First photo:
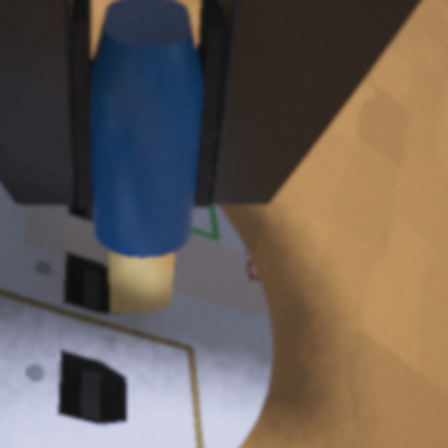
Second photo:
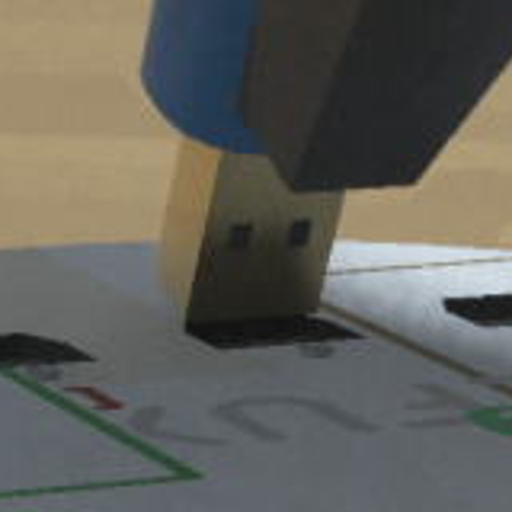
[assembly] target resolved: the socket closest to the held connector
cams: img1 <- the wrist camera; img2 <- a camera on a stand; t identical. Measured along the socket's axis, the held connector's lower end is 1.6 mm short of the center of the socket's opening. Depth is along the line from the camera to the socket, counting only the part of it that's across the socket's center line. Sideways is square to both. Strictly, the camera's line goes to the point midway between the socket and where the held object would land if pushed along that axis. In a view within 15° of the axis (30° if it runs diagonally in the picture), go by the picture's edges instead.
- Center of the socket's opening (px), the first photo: (95, 285)
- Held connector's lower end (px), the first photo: (139, 289)
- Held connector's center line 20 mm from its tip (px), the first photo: (143, 160)
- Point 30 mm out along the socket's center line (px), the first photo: (215, 96)
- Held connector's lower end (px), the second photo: (226, 282)
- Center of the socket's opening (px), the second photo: (264, 329)
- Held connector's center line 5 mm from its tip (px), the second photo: (243, 207)
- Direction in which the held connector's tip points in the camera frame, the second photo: [-0.16, 0.70, 0.70]
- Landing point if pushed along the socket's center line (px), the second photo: (226, 310)
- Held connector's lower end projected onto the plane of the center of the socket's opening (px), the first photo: (133, 297)
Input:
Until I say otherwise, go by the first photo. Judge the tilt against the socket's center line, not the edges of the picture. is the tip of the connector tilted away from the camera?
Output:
yes
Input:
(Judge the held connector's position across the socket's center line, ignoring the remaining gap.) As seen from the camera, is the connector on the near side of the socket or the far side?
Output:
far
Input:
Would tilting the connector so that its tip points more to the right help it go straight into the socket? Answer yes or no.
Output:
no
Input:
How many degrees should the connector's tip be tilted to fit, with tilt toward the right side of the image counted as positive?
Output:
-22°
